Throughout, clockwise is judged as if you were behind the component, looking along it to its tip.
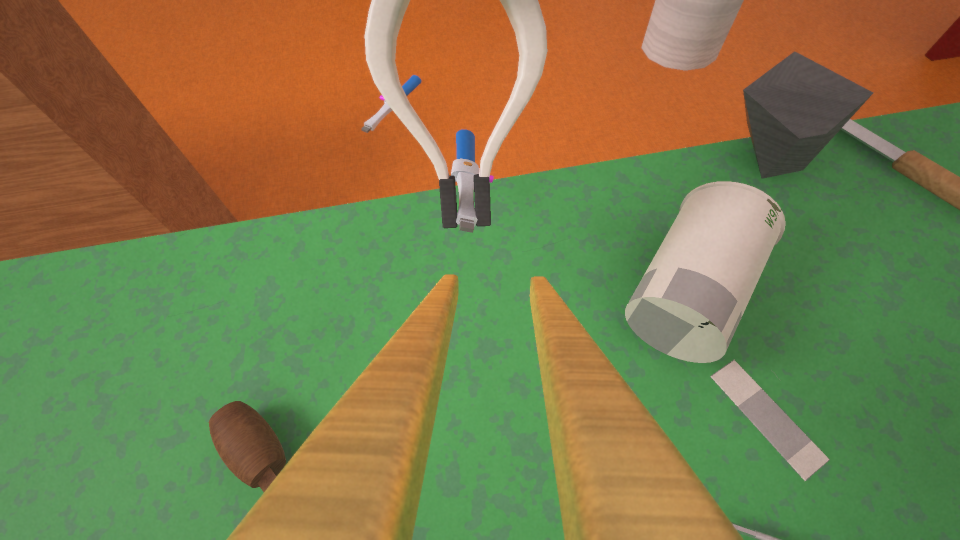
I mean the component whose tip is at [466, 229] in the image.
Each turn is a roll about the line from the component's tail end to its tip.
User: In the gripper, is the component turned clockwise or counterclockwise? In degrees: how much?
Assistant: counterclockwise, 18°
